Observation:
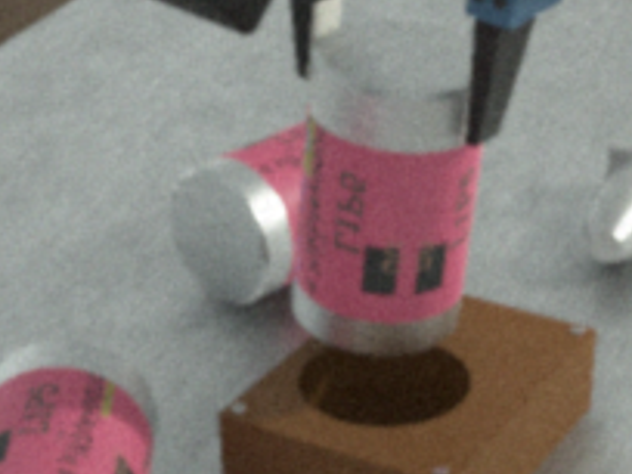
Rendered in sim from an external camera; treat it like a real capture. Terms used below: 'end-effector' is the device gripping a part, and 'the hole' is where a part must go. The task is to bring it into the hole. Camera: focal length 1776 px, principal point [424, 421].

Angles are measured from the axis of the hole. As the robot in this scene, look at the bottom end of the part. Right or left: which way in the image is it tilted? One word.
left

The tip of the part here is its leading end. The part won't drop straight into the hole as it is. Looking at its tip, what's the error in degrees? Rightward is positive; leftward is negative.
-6°

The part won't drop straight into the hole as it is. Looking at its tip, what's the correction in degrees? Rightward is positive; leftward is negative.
+6°

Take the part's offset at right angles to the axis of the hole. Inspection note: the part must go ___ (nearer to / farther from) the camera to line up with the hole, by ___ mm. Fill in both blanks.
Nearer to, 24.2 mm

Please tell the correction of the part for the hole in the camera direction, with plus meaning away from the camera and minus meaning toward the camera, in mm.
-24.2 mm

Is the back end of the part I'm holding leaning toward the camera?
Yes.

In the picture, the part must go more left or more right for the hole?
More right

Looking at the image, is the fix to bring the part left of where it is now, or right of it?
The fix is to bring it right.
